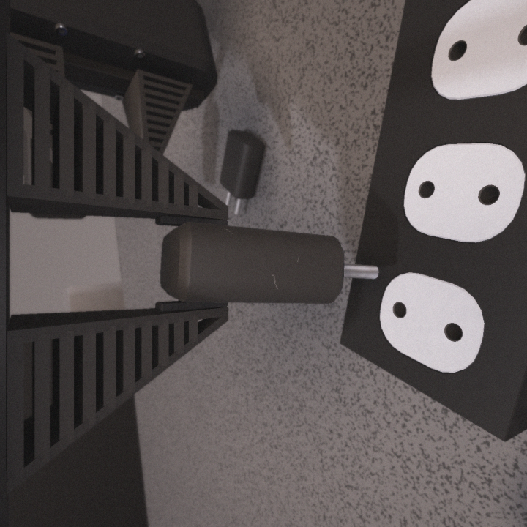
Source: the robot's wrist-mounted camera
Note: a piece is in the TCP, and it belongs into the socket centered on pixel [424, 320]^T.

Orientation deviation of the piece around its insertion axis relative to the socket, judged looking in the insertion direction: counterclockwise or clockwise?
counterclockwise
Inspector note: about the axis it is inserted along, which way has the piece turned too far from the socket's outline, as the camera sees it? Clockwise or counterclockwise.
counterclockwise
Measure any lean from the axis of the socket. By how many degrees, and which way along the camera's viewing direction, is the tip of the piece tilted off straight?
10° toward the camera
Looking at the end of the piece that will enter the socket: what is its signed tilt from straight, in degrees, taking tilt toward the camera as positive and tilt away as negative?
10°
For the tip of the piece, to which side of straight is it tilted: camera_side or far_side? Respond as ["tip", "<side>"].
["tip", "camera_side"]
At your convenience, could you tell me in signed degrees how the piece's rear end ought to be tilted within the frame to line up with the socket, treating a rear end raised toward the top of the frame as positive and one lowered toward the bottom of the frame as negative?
-4°
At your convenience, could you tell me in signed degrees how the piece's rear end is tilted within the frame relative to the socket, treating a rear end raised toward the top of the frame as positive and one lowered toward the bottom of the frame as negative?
+4°
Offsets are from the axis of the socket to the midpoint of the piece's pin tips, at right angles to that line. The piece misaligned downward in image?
No
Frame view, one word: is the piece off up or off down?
up
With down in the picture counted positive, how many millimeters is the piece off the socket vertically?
-17.7 mm
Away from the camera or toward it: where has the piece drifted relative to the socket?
Away from it
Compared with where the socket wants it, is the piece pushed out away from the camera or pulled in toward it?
Pushed out
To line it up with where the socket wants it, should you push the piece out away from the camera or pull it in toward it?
Pull in
